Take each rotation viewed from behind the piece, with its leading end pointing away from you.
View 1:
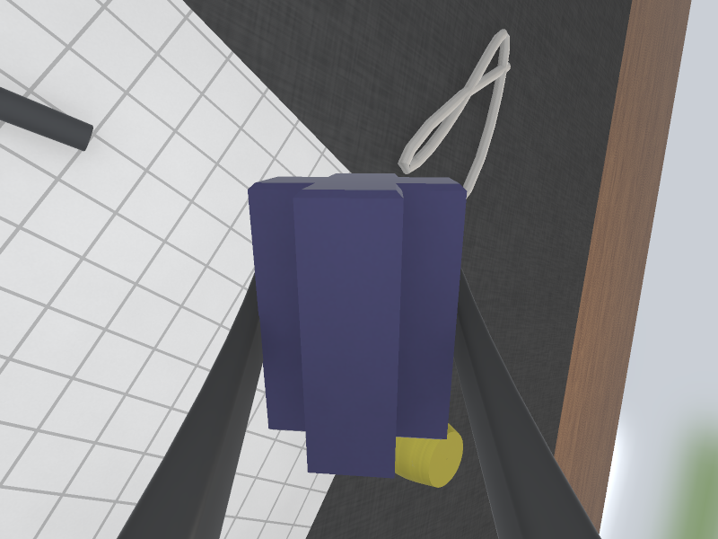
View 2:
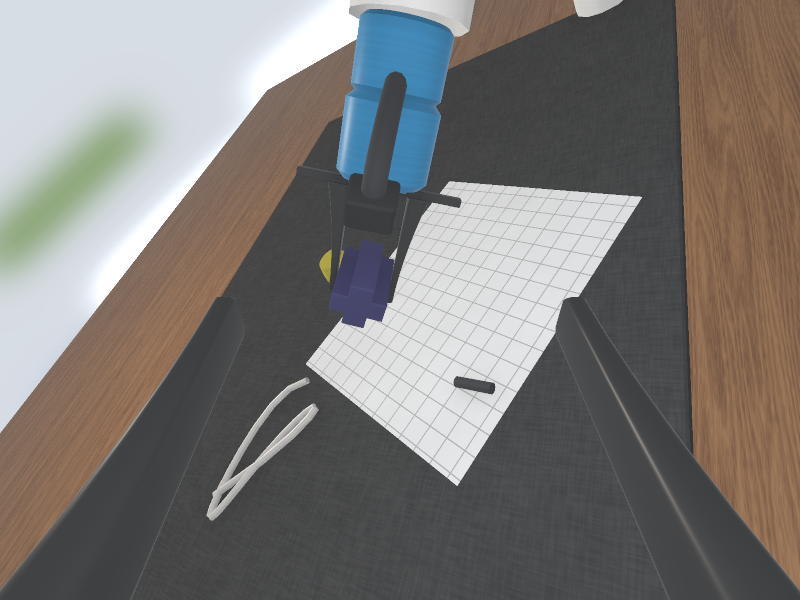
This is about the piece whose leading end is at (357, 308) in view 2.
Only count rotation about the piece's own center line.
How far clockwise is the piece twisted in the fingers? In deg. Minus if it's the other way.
-5

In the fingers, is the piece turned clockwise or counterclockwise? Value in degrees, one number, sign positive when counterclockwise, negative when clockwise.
5
